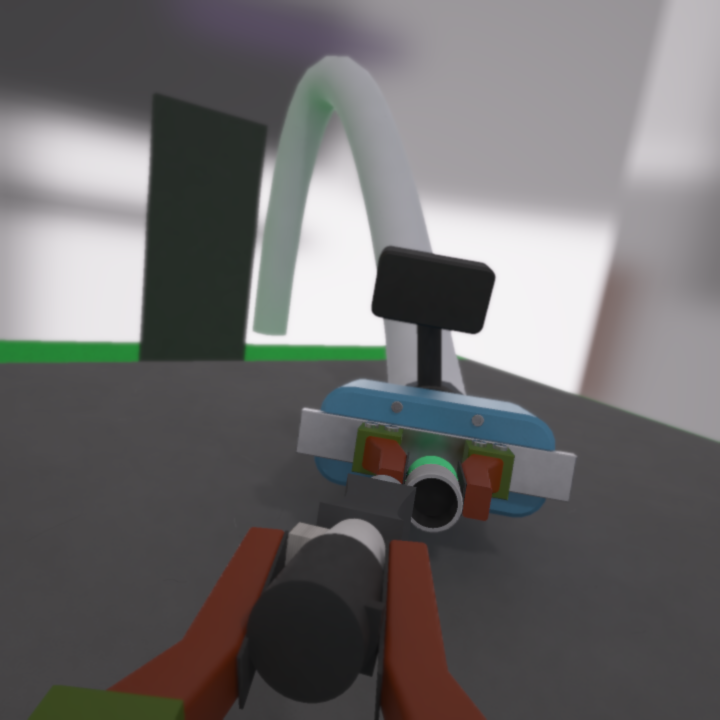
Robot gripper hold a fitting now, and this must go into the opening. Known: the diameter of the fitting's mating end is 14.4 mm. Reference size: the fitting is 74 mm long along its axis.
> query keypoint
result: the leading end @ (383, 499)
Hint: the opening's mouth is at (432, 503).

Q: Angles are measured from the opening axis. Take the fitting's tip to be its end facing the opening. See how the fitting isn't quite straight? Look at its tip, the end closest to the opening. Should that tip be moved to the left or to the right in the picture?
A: Left
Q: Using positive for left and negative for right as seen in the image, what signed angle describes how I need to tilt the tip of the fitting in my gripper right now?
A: 4°
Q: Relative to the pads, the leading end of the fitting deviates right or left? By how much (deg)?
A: Right, 8 deg
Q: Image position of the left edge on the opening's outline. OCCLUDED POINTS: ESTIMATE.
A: (406, 498)
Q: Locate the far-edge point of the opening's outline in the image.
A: (429, 527)
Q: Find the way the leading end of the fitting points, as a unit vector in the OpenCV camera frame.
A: [0.20, -0.01, 0.98]
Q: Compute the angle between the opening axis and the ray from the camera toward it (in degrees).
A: 17 deg
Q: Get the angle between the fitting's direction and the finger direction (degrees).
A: 17 deg
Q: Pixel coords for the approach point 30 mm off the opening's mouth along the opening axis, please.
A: (433, 542)
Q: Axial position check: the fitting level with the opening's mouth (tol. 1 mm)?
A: Yes
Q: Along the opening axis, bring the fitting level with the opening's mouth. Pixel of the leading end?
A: (383, 498)
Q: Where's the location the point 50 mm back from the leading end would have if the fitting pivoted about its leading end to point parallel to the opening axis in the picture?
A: (361, 575)
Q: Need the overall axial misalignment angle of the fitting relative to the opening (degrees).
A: 4 deg
